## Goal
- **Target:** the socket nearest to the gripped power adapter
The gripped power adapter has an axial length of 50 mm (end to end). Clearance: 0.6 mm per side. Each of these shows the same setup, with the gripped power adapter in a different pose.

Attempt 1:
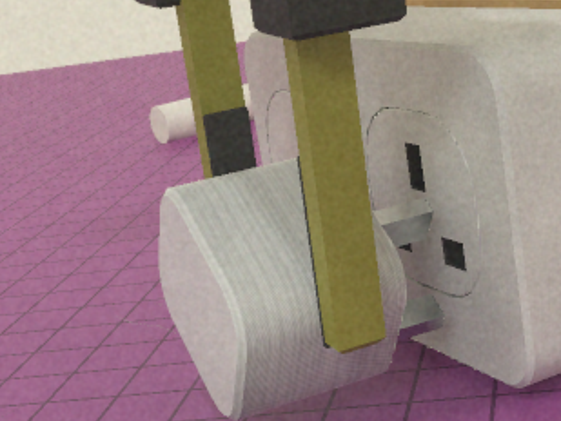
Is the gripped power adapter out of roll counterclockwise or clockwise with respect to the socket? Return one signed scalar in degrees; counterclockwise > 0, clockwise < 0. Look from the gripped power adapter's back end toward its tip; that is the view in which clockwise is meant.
-34
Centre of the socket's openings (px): (420,201)
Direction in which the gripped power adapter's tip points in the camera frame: [0.88, -0.26, 0.40]
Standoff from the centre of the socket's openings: 3.1 mm

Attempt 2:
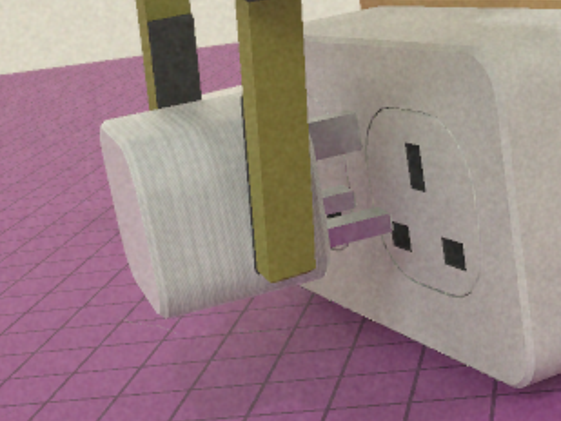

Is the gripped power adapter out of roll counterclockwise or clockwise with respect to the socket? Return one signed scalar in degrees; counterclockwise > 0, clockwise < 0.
-2
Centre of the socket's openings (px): (420,201)
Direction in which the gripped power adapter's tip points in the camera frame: [0.92, -0.25, 0.30]
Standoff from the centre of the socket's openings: 8.0 mm

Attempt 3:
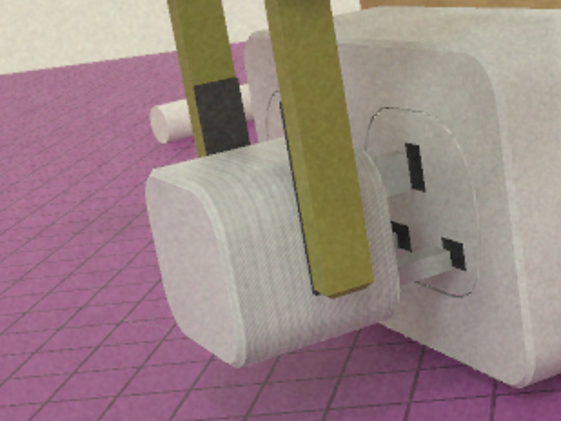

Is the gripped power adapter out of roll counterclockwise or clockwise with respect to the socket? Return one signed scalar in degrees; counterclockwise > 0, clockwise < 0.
0
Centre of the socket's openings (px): (420,201)
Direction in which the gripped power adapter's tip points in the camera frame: [0.86, -0.28, 0.42]
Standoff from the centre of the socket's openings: 2.2 mm

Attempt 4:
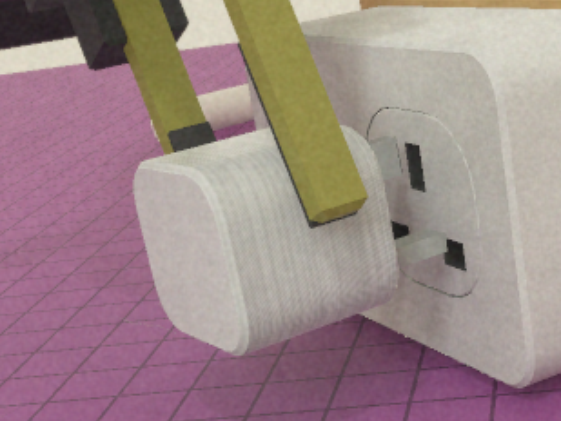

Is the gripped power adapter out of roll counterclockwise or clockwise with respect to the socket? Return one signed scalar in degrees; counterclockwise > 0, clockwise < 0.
+2
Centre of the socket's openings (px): (420,201)
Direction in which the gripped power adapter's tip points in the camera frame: [0.83, -0.30, 0.48]
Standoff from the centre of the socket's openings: 3.9 mm

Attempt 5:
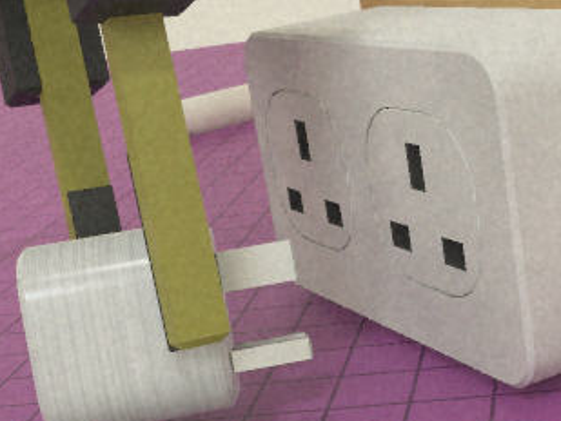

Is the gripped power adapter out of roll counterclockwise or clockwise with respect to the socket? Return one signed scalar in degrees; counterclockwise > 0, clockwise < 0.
+16
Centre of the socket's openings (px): (420,201)
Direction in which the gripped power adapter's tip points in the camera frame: [0.98, -0.18, 0.09]
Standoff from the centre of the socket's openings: 32.5 mm

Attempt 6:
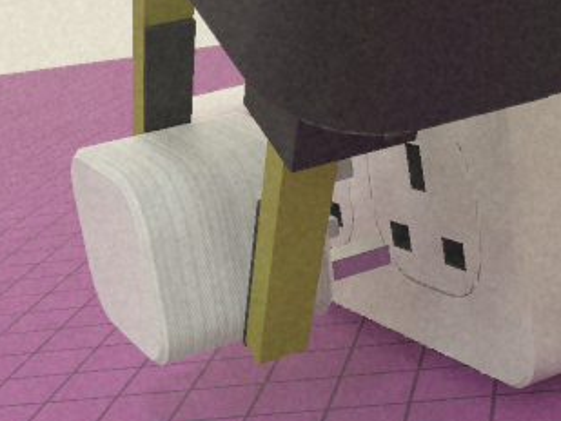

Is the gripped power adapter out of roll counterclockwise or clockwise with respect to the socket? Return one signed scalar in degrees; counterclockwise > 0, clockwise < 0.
-5
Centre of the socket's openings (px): (420,201)
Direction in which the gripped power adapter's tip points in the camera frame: [0.86, -0.28, 0.42]
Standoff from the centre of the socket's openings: 16.9 mm

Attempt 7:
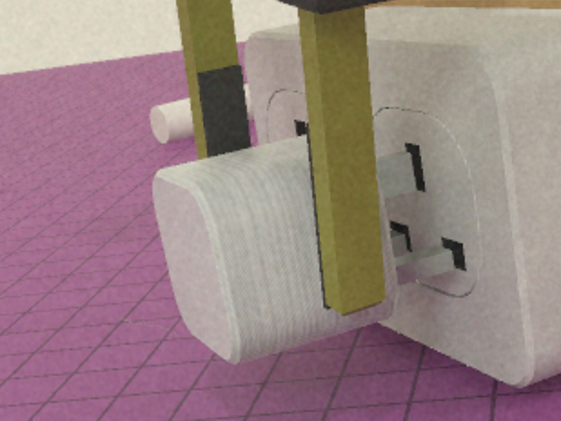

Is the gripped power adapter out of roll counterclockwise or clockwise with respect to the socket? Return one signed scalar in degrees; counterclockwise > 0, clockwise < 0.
+2
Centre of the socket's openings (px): (420,201)
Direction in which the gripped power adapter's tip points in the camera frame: [0.89, -0.27, 0.37]
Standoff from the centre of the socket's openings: 1.1 mm
